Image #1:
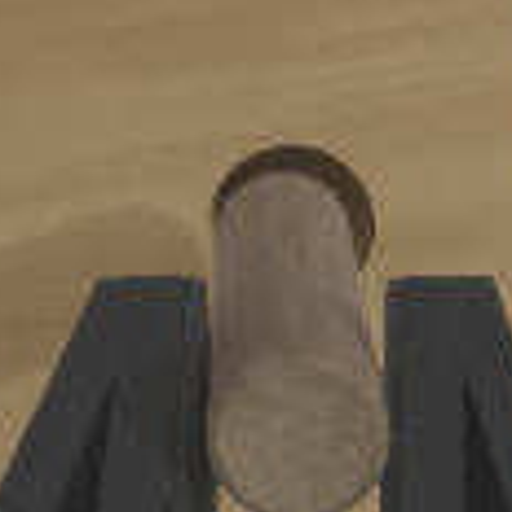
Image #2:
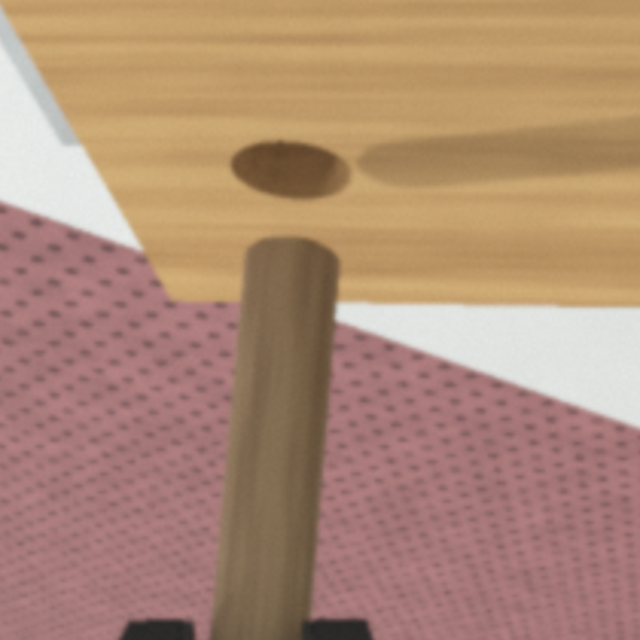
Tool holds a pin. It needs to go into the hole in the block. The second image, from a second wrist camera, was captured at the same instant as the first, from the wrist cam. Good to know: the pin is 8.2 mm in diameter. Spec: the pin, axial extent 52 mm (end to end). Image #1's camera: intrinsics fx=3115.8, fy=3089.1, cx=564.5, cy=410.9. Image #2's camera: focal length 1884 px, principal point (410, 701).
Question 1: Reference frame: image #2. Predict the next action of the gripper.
It's lined up and straight, so push it straight in.
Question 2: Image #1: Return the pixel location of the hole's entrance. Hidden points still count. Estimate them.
(291, 226)
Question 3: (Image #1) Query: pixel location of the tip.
(282, 236)
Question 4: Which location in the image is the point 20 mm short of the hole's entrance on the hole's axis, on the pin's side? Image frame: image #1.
(297, 287)
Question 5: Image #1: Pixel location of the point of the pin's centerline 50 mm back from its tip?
(298, 431)
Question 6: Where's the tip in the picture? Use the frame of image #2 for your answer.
(293, 254)
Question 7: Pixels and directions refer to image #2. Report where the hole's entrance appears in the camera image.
(291, 171)
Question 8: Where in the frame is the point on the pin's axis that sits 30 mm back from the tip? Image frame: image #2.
(263, 592)
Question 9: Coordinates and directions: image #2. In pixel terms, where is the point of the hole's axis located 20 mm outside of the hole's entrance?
(272, 390)
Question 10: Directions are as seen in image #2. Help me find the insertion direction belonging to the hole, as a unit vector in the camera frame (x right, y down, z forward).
[0.07, -0.98, 0.20]
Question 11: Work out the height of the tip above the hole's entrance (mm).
7.3 mm
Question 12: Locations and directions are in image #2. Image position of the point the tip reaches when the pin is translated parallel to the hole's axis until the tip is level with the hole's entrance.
(299, 175)
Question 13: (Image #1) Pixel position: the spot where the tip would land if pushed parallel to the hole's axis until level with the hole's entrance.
(281, 216)
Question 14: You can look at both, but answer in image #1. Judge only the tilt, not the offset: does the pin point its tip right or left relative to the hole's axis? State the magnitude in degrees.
0°
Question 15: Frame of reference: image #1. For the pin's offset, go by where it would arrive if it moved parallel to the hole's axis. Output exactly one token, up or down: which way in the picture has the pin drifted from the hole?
up
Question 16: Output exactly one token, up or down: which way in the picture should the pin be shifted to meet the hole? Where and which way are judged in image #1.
down
